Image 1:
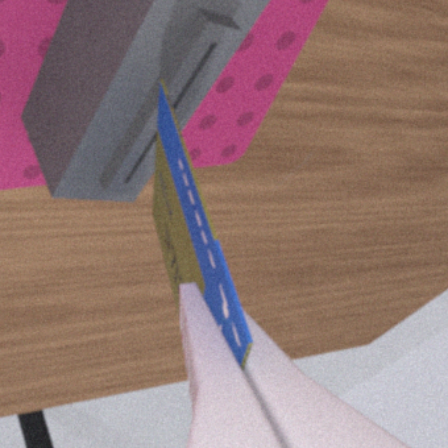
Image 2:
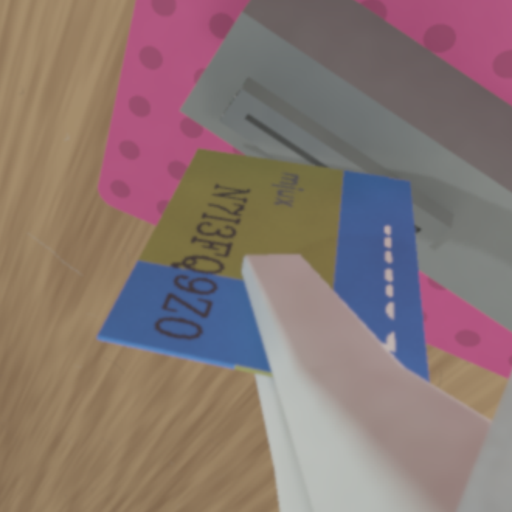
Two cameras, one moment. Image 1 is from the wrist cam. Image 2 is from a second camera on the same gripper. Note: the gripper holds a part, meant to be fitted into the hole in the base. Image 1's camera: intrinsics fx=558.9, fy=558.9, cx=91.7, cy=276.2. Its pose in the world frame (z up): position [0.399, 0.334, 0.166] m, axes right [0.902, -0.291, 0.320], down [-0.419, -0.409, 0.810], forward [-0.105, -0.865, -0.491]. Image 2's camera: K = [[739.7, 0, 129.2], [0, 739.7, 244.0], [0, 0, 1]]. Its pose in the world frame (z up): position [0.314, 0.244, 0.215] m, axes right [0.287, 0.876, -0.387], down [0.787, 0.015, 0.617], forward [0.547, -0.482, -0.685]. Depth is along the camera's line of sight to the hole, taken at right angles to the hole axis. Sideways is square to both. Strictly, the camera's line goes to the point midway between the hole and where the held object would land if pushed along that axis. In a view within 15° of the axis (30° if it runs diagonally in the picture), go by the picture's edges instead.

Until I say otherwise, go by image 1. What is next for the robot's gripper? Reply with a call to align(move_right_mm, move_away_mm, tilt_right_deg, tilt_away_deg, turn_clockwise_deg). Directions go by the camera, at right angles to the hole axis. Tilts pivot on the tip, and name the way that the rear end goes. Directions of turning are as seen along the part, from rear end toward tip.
align(7.2, -5.5, 8, 11, 27)
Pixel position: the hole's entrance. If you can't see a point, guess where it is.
[165, 120]
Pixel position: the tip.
[156, 154]
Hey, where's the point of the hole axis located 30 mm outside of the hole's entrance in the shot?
[205, 191]
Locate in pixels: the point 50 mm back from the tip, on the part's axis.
[192, 278]
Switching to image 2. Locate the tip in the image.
[300, 165]
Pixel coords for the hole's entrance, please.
[333, 173]
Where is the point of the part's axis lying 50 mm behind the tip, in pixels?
[279, 261]
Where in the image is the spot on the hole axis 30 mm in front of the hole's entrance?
[307, 244]
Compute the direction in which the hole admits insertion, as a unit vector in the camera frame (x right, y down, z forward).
[0.39, -0.62, 0.69]
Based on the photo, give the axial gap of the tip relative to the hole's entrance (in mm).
5.2 mm
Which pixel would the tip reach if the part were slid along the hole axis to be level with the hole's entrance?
[305, 154]
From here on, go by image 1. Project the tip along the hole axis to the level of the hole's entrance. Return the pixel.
[150, 142]
